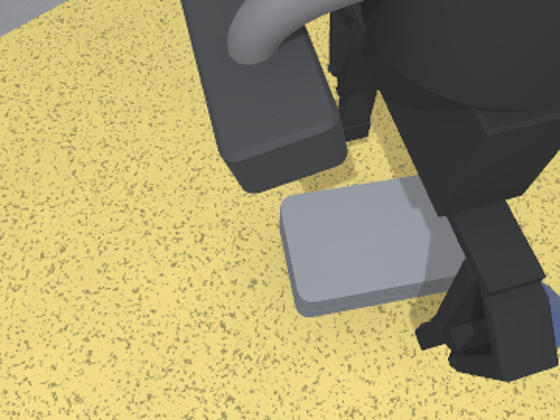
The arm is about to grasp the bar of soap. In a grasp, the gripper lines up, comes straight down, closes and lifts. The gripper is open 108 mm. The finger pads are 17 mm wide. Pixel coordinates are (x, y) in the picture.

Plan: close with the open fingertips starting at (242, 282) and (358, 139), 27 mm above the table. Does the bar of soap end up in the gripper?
No.
